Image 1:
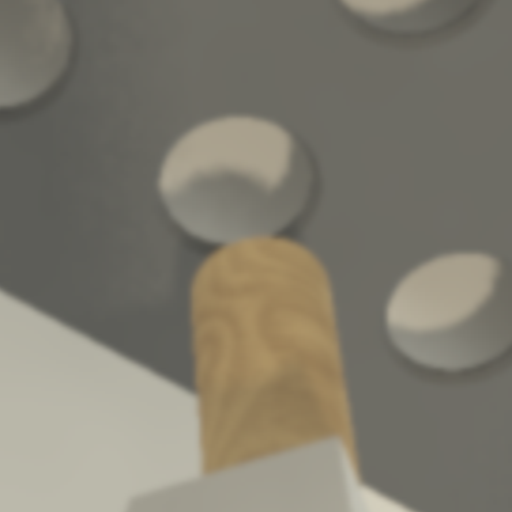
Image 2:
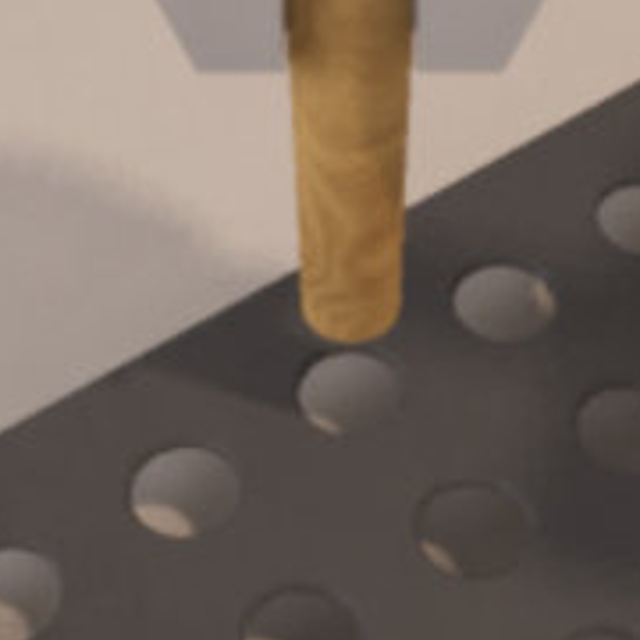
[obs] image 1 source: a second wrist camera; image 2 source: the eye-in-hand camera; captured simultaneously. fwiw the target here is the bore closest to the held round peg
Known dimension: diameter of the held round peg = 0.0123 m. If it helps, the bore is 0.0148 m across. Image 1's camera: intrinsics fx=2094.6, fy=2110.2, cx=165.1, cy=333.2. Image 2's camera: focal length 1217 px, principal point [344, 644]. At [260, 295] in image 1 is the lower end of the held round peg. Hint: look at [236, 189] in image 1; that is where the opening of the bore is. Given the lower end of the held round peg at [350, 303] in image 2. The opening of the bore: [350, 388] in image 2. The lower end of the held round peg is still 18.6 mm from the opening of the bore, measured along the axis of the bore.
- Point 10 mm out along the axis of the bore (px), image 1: [242, 246]
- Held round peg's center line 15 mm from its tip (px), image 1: [271, 398]
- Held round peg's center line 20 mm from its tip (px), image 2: [350, 181]
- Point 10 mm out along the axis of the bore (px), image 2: [350, 341]
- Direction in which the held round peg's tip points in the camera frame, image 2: [0.01, 0.43, 0.90]
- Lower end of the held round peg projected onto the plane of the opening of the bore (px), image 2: [350, 394]
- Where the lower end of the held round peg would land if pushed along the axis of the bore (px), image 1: [248, 185]
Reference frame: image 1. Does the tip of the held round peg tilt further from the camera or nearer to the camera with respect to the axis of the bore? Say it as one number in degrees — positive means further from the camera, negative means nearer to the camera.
0
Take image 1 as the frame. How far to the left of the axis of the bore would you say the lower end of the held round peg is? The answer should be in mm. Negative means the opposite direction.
-1.1
